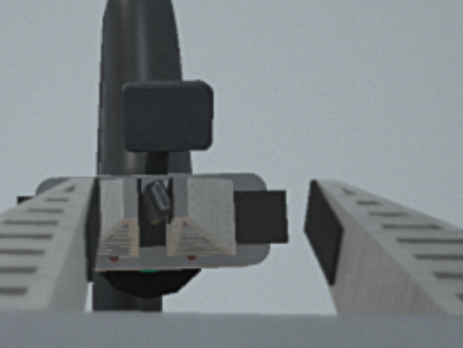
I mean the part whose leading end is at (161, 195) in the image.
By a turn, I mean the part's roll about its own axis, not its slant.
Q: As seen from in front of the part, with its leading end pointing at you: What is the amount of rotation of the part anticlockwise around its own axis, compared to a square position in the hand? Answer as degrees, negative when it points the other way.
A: 23
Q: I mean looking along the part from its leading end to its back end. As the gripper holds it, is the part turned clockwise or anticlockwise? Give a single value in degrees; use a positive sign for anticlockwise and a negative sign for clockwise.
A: 23
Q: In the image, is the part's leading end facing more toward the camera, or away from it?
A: Toward
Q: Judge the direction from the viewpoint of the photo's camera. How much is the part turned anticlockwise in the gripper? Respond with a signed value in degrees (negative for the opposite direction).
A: 23
